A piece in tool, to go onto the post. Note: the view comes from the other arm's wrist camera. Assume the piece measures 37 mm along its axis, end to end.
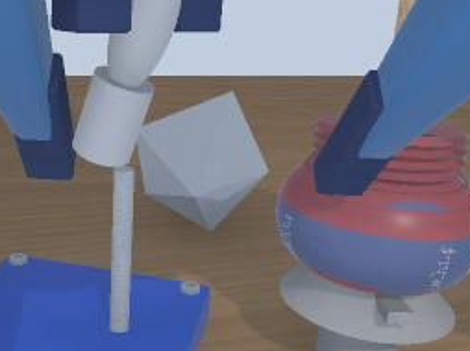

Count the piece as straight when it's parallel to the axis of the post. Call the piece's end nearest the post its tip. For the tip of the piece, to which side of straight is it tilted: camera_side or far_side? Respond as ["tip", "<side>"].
["tip", "far_side"]
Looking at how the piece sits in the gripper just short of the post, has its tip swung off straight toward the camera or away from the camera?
Its tip has swung 11° away from the camera.
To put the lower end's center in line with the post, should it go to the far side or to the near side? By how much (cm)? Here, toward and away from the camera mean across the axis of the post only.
3.60 cm to the far side
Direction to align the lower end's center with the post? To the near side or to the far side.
far side
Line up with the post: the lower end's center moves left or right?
right
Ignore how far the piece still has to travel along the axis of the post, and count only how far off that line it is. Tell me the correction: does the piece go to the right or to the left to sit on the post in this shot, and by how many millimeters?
To the right, 5.1 millimeters
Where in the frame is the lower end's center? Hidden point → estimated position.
(100,152)
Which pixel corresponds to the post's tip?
(124,169)
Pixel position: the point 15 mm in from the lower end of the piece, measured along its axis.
(124,79)
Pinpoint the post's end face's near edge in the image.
(124,172)
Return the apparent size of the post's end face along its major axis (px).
20
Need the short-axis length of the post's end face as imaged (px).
6
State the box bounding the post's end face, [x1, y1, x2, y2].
[114, 166, 134, 172]
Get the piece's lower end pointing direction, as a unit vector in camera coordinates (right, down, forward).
[-0.31, 0.85, 0.42]
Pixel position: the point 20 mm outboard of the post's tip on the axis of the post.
(126,89)
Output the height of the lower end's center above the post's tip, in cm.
1.35
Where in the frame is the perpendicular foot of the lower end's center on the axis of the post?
(126,116)
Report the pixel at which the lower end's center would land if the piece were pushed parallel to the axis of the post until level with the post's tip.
(99,220)
